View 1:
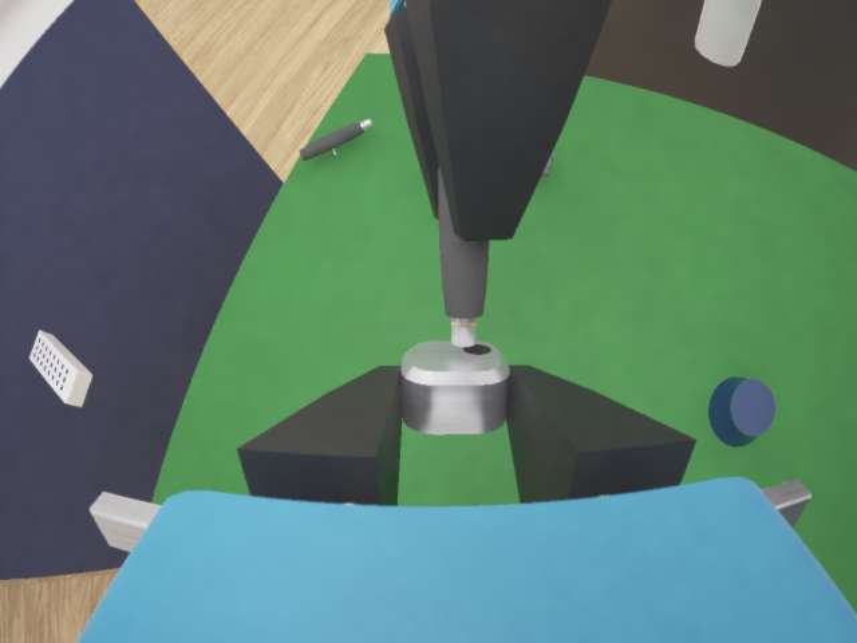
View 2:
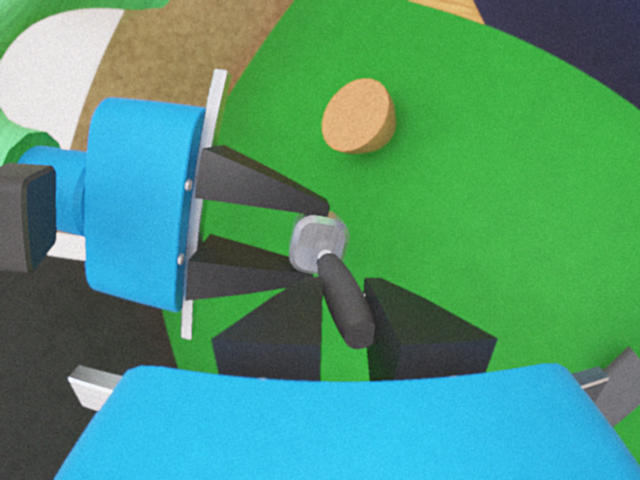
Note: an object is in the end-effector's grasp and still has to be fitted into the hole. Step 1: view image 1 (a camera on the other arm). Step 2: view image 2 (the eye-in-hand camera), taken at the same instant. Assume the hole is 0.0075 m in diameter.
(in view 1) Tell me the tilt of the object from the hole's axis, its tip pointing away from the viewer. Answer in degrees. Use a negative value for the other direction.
-3

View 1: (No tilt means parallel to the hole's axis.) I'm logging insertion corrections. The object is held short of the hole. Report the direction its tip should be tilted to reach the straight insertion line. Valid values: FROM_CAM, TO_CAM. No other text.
FROM_CAM

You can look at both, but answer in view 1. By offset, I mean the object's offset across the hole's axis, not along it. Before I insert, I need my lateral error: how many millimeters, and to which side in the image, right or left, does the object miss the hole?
3.5 mm, left

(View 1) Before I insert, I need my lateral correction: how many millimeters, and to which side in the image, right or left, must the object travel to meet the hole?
3.5 mm, right

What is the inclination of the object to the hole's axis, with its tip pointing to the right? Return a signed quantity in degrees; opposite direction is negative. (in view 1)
+1

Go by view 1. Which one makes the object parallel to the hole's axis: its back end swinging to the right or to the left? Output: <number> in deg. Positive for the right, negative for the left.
+1

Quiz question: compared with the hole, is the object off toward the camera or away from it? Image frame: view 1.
Toward it

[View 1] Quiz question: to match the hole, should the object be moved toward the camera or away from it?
Away from it

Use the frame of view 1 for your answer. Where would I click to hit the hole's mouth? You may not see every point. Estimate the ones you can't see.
(477, 349)

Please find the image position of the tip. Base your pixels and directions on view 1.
(464, 342)

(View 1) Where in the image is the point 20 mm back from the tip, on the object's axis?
(464, 266)

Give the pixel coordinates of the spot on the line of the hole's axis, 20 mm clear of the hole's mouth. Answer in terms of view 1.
(479, 275)

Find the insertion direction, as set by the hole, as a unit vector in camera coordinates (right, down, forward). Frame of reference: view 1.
[0.00, 0.95, 0.31]

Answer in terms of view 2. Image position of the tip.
(325, 256)

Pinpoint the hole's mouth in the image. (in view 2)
(324, 262)

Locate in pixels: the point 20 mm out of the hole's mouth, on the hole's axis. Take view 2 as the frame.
(330, 282)

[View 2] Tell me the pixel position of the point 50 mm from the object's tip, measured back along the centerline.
(353, 318)

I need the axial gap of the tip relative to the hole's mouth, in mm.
2.2 mm

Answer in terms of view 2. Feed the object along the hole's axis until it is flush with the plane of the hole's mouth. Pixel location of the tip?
(324, 254)

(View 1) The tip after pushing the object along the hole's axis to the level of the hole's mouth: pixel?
(463, 350)
